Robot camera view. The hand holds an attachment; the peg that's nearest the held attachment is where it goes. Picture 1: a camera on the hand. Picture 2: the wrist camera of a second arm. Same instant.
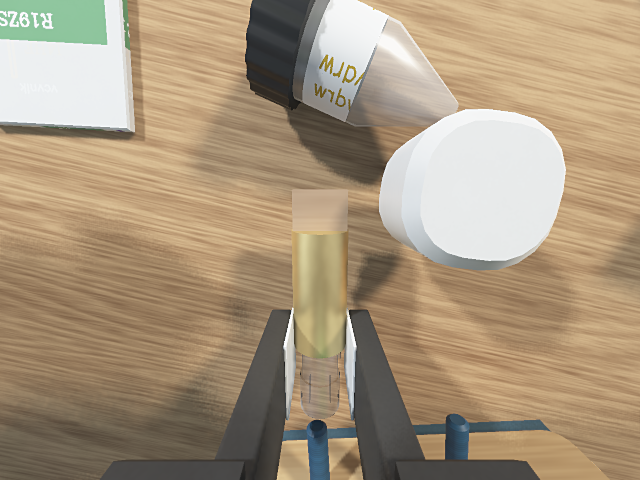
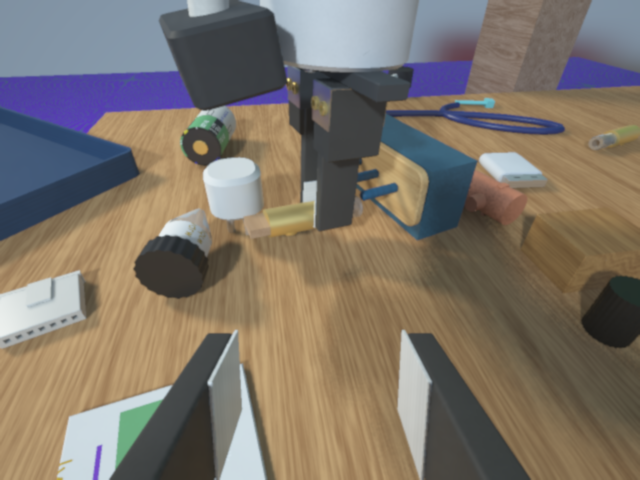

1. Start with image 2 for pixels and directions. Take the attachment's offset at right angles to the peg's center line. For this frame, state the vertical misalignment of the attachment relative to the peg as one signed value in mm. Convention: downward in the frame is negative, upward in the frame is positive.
-5.0 mm
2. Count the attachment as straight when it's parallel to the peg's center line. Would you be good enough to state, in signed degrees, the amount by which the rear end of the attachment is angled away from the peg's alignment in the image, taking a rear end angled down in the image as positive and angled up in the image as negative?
-4°
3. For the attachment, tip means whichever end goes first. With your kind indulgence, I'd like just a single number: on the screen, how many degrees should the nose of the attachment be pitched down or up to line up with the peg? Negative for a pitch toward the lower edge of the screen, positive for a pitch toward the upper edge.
+4°
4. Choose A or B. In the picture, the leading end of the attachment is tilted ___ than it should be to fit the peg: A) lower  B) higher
A
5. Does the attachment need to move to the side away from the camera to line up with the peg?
No
